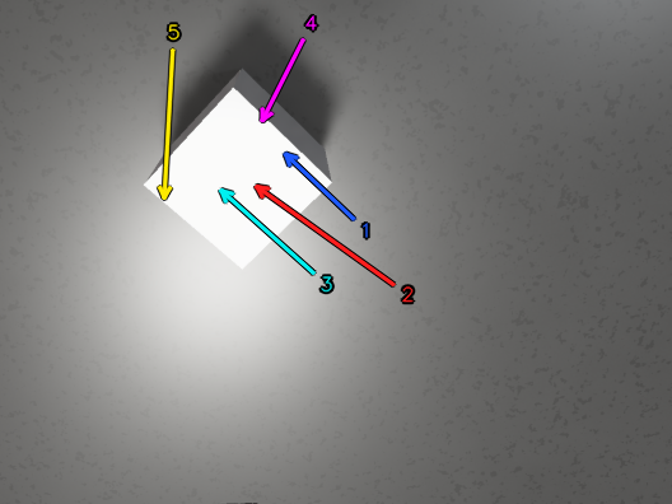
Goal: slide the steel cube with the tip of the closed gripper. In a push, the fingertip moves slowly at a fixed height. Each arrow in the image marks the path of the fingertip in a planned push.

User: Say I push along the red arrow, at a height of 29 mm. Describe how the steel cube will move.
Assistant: It slides along with almost no turn.
